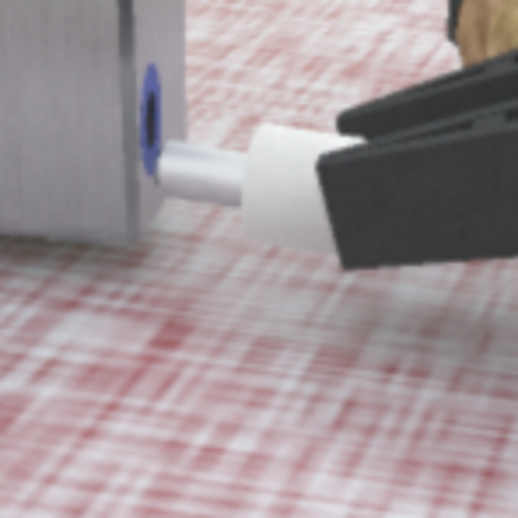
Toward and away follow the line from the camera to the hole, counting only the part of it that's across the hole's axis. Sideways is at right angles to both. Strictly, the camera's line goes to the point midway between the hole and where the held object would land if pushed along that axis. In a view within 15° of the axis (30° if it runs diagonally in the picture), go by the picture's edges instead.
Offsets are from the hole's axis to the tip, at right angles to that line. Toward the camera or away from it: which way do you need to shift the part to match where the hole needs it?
Away
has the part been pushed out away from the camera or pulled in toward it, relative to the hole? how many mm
pulled in toward the camera, 3.0 mm
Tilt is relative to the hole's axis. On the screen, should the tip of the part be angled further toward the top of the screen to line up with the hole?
No
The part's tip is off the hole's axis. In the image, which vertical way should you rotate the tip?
Down
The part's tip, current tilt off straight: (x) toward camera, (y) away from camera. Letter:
y
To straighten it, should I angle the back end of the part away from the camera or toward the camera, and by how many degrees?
Away from the camera, 11 degrees
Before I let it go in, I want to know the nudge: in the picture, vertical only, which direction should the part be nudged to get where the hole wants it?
Up
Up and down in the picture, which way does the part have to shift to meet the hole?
Up
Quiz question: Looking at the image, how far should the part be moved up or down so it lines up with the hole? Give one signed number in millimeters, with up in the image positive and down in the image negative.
+4.5 mm
